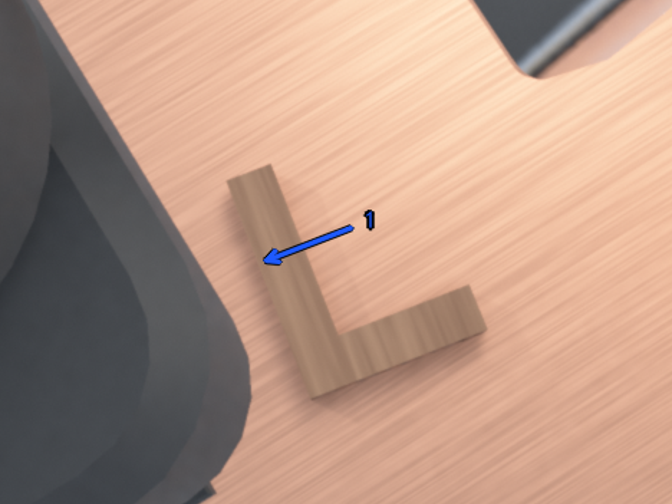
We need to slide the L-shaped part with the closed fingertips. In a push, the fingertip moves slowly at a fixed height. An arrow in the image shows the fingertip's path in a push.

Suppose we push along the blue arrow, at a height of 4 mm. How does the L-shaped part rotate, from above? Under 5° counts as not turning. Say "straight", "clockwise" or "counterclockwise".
counterclockwise

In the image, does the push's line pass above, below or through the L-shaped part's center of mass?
Above it

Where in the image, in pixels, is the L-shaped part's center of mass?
(336, 301)

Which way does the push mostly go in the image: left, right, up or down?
left

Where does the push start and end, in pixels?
From (350, 228) to (266, 260)
